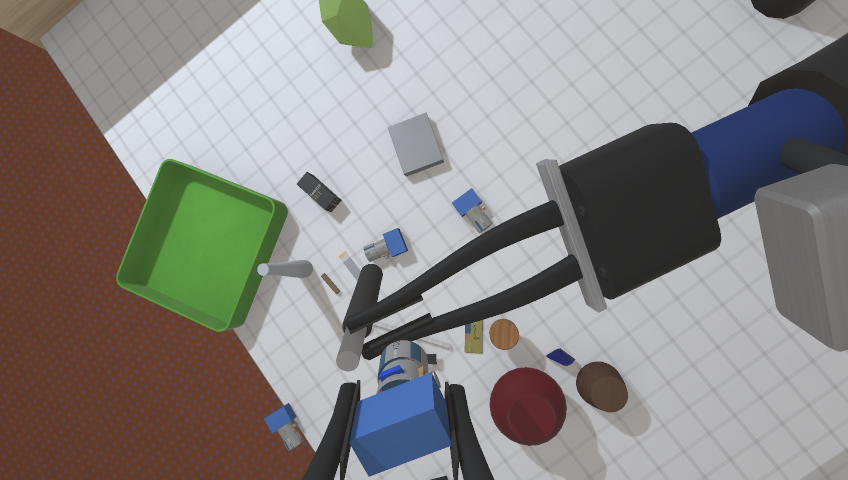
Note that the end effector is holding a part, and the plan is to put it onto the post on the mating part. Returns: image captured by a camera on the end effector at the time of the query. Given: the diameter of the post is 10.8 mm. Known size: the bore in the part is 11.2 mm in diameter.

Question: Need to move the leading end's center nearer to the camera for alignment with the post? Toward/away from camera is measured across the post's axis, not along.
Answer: no
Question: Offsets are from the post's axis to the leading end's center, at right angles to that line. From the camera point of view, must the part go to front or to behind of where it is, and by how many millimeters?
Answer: To behind, 13.6 mm
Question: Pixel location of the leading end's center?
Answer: (403, 361)
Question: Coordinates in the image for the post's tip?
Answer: (347, 361)
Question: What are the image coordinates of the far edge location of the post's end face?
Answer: (346, 371)
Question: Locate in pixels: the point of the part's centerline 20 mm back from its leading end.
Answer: (402, 389)
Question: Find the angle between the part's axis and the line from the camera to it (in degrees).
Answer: 31.0
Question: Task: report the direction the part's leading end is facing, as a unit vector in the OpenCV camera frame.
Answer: [-0.02, -0.26, 0.96]
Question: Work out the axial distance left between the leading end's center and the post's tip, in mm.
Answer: 16.2
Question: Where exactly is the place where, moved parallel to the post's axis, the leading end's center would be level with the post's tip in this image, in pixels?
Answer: (404, 342)
